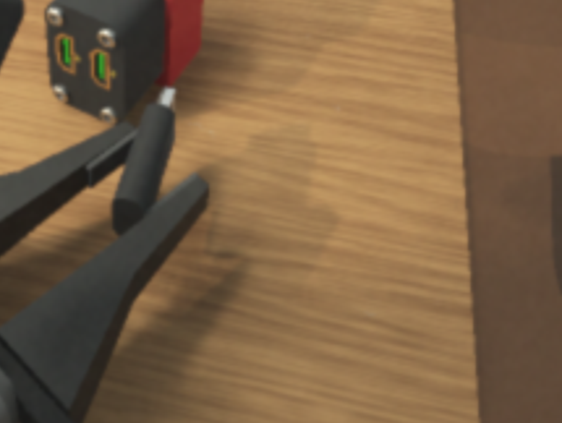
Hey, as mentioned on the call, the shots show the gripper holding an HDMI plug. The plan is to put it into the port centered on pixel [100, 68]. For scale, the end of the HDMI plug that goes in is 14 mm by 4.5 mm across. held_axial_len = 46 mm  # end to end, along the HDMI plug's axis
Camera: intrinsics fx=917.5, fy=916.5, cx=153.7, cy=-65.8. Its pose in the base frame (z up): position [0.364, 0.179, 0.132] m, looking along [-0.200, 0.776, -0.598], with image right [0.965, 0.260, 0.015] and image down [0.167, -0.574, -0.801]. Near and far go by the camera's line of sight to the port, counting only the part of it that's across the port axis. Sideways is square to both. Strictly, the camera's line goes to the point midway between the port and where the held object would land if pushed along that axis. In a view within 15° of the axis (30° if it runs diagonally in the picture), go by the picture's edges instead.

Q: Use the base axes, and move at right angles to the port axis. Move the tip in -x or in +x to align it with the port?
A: -x

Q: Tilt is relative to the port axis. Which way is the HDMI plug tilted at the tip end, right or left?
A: Left

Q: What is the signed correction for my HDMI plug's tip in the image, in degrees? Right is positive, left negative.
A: 14°

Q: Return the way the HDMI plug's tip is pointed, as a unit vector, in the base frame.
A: [0.00, 1.00, 0.01]

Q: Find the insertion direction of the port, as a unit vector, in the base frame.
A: [0.26, 0.97, 0.00]

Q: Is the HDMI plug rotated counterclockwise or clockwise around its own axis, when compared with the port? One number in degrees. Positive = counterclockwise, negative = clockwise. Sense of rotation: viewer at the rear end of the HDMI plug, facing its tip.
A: 1

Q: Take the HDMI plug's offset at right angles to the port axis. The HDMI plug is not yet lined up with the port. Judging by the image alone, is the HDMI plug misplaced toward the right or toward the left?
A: Toward the right

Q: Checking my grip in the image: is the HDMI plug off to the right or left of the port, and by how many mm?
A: Right, 24.3 mm

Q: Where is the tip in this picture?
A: (167,102)

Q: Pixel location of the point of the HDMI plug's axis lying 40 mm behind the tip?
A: (133,203)

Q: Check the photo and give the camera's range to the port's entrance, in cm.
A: 31.0 cm

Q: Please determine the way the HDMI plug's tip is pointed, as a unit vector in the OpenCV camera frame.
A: [0.26, -0.58, 0.77]

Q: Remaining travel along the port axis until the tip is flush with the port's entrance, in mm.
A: 2.0 mm

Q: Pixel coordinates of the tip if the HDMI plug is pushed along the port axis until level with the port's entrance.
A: (171,98)

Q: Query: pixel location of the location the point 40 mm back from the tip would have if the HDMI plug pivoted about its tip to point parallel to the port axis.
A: (100,190)

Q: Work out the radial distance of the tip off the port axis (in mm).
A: 27.2 mm
